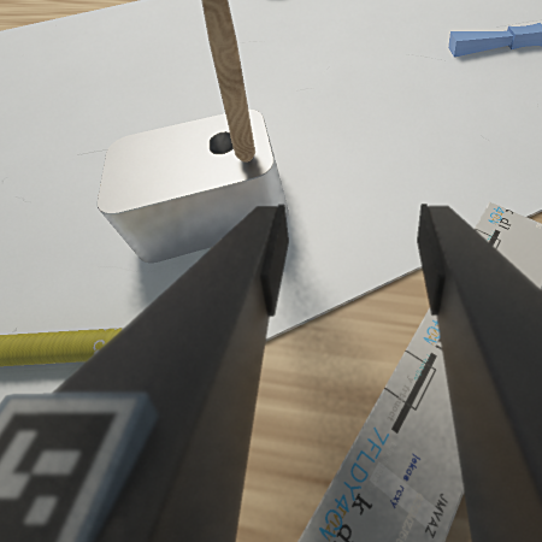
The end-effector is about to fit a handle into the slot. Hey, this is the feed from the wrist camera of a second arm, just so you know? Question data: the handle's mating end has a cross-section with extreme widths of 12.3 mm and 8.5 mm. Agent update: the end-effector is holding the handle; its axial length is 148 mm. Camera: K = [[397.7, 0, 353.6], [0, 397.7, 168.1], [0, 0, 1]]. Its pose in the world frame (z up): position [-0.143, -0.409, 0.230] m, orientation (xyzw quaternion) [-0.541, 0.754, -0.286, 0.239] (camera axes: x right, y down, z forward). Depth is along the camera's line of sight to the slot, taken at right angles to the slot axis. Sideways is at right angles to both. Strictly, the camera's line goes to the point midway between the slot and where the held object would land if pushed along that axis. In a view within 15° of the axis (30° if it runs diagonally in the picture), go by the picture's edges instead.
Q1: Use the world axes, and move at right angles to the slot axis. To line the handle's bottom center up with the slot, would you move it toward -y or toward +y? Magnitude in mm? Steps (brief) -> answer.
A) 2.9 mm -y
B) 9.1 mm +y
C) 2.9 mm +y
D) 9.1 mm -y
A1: Move to the right ≈ -7.3 mm, along [0.13, -0.99, 0.00]
Move further from the camera ≈ 14.7 mm, along [0.99, 0.13, 0.00]
y: -7.3 × -0.99 + 14.7 × 0.13 = 9.1 mm
Answer: B

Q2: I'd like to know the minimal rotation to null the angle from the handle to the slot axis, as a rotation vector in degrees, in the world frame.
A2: [-6, 5, 0]

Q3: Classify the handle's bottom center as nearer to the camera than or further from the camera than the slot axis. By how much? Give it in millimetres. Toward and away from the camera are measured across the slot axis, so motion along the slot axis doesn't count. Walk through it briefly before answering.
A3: Bottom at (245, 155), slot at (222, 142)
Gap along the axis ≈ 1.4 mm
Pushed straight in, it lands at (246, 158)
Its miss has a component of 22.0 px nearer to the camera
Scale that way ≈ 1.5 px/mm
Offset = 22.0 / 1.5 = 14.7 mm
Answer: 14.7 mm nearer

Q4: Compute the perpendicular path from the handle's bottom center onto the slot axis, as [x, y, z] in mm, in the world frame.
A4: [13.6, 9.2, 0.0]

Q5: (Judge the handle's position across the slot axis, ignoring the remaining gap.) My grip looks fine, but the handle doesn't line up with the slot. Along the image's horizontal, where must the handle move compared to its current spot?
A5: To the left of it.

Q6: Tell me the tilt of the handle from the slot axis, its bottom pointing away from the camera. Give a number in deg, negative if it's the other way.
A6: 5

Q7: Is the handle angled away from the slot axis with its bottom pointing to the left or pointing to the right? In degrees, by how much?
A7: 5 degrees left

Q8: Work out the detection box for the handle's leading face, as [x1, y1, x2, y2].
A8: [239, 149, 252, 162]

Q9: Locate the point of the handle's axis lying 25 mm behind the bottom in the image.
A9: (236, 110)

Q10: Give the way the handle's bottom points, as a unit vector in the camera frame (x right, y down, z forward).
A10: [-0.07, 0.65, 0.75]
